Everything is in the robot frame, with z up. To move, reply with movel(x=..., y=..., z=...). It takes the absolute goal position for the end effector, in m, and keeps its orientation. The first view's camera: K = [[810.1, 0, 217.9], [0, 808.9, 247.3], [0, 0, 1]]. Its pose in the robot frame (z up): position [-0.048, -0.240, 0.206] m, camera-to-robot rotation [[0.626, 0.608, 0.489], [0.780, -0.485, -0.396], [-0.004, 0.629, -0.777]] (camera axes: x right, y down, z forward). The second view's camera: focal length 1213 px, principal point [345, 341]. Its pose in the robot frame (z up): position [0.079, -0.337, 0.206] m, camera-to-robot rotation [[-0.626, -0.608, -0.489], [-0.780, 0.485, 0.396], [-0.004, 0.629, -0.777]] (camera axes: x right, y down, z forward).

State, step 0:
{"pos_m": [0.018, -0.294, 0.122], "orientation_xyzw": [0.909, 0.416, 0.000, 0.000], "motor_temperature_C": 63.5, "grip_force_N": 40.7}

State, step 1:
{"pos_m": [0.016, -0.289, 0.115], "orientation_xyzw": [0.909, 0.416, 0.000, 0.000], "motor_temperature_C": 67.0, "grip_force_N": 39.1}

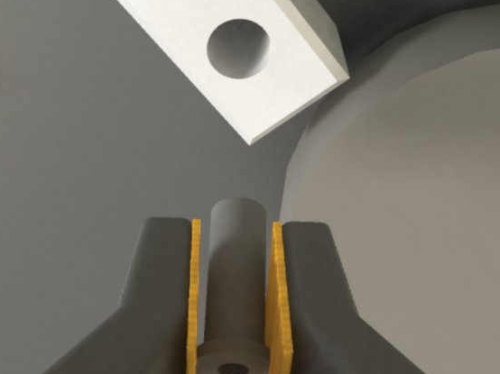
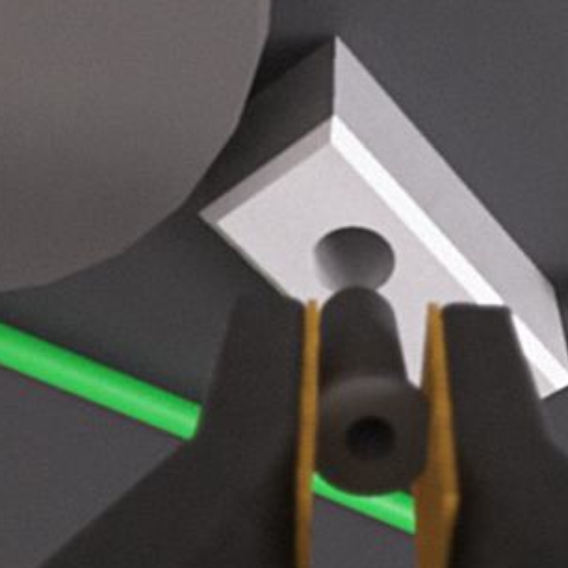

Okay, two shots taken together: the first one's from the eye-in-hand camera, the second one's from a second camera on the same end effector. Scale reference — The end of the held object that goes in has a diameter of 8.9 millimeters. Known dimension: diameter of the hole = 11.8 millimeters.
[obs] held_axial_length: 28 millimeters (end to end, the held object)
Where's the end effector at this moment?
[0.016, -0.289, 0.115]
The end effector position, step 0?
[0.018, -0.294, 0.122]
